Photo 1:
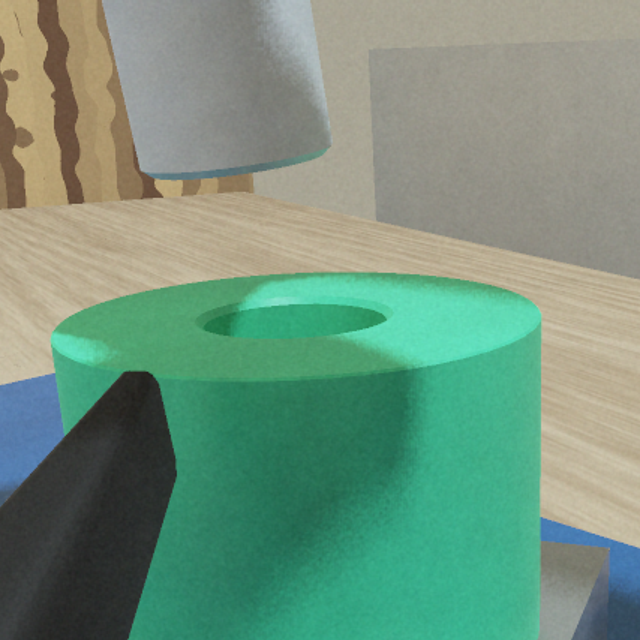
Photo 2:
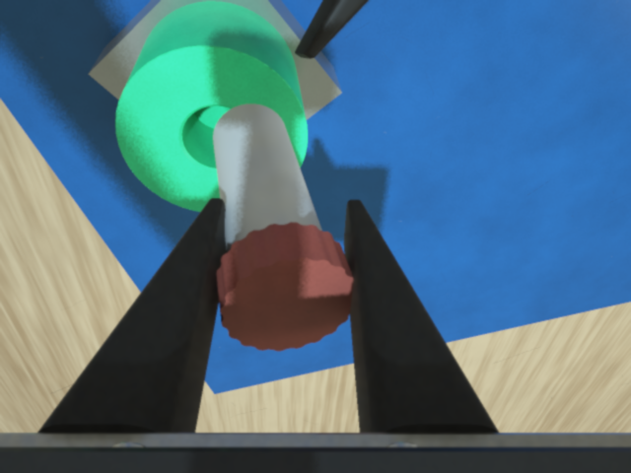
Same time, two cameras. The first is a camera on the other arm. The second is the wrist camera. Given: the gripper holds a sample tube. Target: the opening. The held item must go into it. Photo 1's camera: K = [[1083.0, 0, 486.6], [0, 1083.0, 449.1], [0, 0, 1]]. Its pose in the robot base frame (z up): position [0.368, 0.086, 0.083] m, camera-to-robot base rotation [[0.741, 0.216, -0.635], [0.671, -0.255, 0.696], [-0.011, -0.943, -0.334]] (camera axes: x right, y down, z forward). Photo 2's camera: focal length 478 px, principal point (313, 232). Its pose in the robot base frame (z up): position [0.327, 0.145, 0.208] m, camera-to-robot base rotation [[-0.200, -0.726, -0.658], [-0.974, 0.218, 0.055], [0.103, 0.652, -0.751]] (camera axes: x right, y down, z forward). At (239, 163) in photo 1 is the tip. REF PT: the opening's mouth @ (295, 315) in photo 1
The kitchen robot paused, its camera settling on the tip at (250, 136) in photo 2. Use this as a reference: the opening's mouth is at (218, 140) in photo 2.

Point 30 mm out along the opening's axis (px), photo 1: (279, 98)
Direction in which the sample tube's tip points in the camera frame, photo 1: [0.11, 0.92, 0.39]
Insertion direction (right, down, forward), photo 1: [0.01, 0.94, 0.33]
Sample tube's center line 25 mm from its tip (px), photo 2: (260, 181)
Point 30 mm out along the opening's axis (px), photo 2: (214, 187)
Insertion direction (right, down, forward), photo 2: [-0.10, -0.65, 0.75]
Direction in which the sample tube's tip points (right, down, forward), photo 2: [-0.22, -0.65, 0.73]
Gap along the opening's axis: 23.0 mm
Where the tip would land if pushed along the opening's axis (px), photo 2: (249, 103)
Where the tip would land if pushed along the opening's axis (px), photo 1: (255, 347)
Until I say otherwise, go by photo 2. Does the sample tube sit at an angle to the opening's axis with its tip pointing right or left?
Left
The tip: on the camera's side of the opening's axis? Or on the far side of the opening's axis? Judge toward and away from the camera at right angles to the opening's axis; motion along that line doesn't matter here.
Camera's side
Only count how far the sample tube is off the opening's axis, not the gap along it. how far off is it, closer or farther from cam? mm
closer, 15.6 mm
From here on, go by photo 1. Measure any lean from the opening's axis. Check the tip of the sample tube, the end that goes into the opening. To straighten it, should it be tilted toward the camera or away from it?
Toward the camera
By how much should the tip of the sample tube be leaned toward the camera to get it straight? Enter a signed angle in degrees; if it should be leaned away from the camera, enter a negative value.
2.3°
